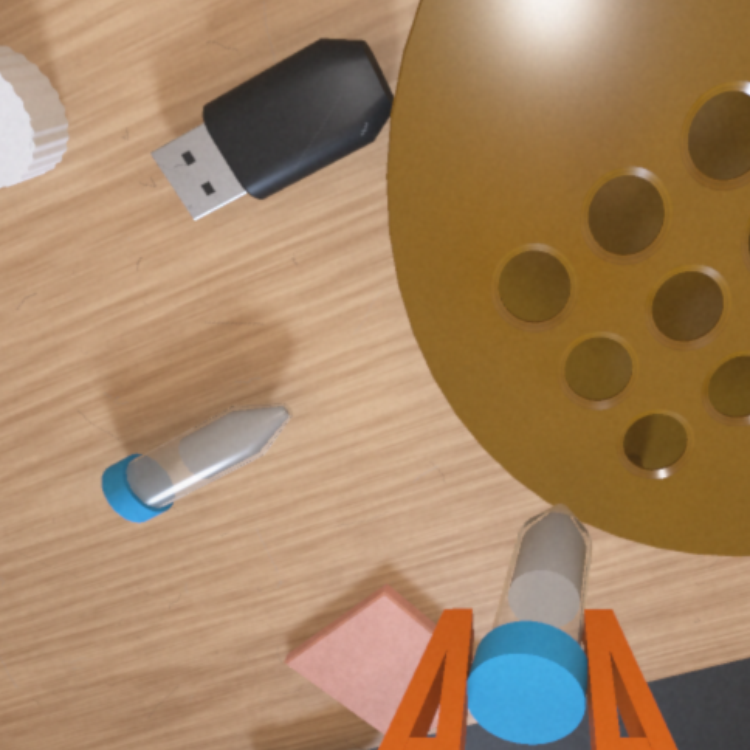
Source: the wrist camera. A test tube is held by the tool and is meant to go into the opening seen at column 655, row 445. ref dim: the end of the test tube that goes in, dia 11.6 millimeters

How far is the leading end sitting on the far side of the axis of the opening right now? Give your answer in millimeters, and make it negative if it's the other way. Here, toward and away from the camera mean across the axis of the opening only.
-4.1

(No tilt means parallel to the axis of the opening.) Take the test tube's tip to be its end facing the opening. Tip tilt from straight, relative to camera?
5° away from the camera.

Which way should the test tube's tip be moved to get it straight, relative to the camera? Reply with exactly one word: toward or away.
toward

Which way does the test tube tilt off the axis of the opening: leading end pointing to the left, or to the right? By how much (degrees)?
Right, 5°

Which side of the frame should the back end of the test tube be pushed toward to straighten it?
Right

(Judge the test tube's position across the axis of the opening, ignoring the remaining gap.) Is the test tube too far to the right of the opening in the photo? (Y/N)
N

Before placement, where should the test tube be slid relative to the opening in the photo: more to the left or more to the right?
It should be slid more to the right.
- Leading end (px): (560, 511)
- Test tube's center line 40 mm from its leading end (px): (529, 677)
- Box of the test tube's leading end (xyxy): [551, 503, 569, 519]
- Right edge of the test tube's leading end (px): (569, 510)
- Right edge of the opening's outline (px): (688, 440)
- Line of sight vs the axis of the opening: 29°
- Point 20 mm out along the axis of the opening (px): (669, 502)
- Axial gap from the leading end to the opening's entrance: 24.7 mm
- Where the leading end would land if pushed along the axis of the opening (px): (558, 439)
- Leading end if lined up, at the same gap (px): (672, 517)
